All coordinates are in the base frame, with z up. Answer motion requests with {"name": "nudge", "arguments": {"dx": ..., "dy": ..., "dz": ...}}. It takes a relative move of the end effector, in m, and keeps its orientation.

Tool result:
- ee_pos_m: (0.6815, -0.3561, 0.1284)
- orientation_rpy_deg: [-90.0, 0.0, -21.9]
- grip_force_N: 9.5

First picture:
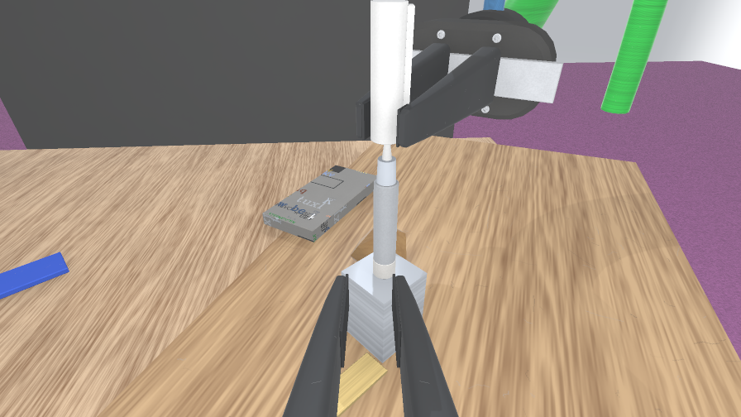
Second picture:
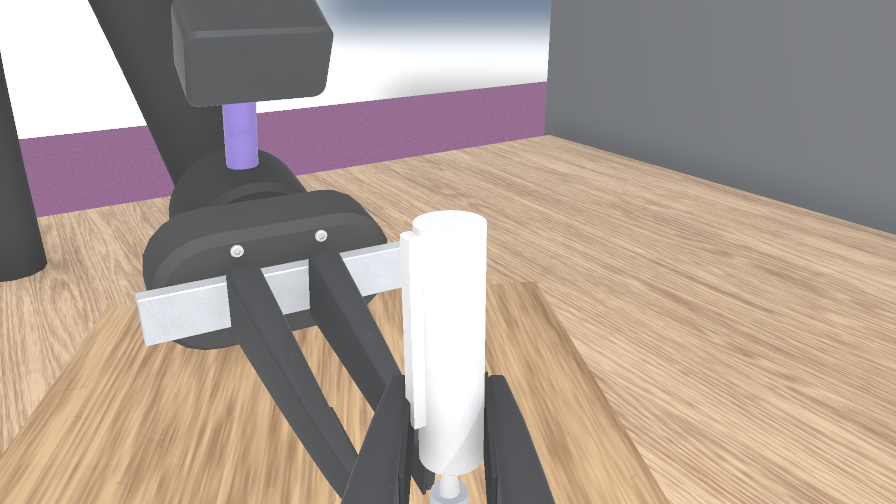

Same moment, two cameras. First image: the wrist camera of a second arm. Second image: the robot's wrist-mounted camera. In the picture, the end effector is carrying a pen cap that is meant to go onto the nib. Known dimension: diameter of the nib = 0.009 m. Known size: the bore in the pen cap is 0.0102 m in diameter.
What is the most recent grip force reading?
9.5 N
